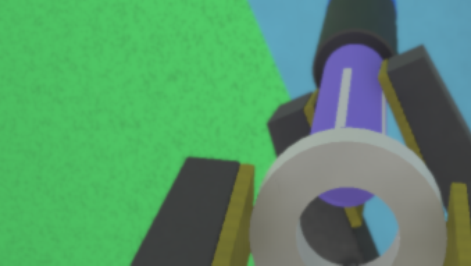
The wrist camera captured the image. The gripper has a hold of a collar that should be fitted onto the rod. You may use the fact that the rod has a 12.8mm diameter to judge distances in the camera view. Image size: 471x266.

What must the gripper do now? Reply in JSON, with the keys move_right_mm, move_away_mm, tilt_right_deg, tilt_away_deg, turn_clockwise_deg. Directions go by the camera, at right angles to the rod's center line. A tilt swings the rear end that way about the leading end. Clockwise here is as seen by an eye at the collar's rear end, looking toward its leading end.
{"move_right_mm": -1.2, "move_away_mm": -1.0, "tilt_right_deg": 0, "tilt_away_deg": 1, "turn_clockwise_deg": 0}
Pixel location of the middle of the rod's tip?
(345,172)
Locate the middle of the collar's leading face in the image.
(349,218)
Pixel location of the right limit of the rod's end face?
(376,175)
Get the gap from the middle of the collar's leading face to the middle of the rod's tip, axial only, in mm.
11
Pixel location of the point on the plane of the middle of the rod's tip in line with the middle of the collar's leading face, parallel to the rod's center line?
(352,179)
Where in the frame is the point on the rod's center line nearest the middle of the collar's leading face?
(341,210)
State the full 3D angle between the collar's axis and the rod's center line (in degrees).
1
